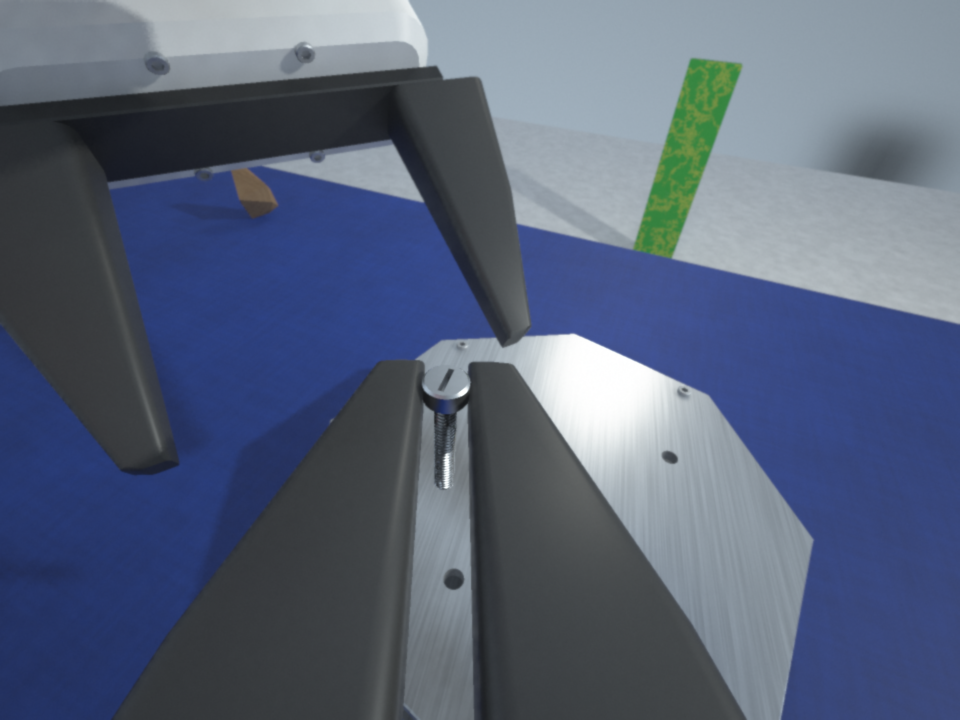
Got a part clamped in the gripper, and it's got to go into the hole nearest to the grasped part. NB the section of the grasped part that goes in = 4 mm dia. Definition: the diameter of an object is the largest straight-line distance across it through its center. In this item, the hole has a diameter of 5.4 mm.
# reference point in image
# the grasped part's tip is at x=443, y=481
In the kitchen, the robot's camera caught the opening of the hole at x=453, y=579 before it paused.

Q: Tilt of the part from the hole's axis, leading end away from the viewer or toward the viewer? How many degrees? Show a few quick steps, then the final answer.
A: If it were straight, the part would be seen about 34° from end-on
It's seen about 33° from end-on
Its tail end leans 34 - 33 = 1° toward the viewer, so its leading end points away from the viewer
=> Away, 1 deg
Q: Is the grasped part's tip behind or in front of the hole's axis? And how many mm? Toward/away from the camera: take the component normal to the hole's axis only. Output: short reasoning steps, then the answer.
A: Leading end at x=443, y=481, hole at x=453, y=579
Gap along the axis ≈ 40.4 mm
Pushed straight in, it lands at x=443, y=572
Its miss has a component of 6.4 px away from the viewer
Scale that way ≈ 3.96 px/mm
Offset = 6.4 / 3.96 = 1.6 mm
=> Behind, 1.6 mm
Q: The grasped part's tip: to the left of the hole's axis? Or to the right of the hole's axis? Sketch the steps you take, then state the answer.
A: Leading end at x=443, y=481, hole at x=453, y=579
Gap along the axis ≈ 40.4 mm
Pushed straight in, it lands at x=443, y=572
Its miss has a component of 10.5 px to the left
Scale that way ≈ 3.9 px/mm
Offset = 10.5 / 3.9 = 2.7 mm
=> Left
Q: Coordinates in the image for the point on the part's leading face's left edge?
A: x=434, y=481
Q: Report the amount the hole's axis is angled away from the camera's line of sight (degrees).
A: 23 deg
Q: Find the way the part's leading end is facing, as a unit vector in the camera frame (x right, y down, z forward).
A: [-0.07, 0.74, 0.67]
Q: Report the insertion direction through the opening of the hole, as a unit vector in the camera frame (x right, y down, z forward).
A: [-0.06, 0.76, 0.65]
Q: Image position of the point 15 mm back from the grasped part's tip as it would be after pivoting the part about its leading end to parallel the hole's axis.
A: x=444, y=433
